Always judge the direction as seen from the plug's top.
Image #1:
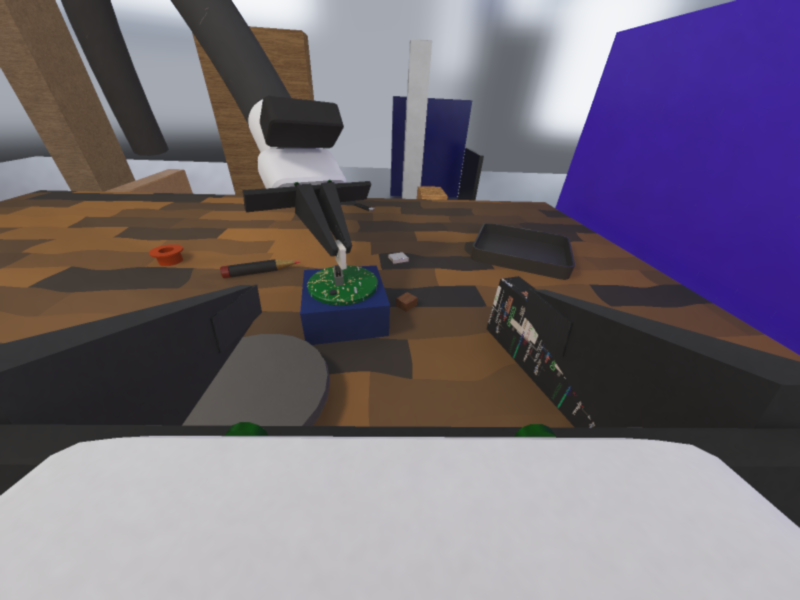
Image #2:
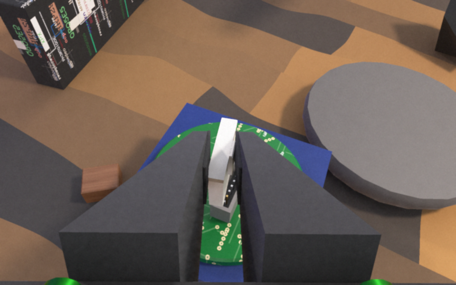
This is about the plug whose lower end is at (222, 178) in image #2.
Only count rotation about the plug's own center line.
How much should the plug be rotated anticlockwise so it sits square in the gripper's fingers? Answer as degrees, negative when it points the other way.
11

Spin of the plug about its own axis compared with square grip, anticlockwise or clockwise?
clockwise
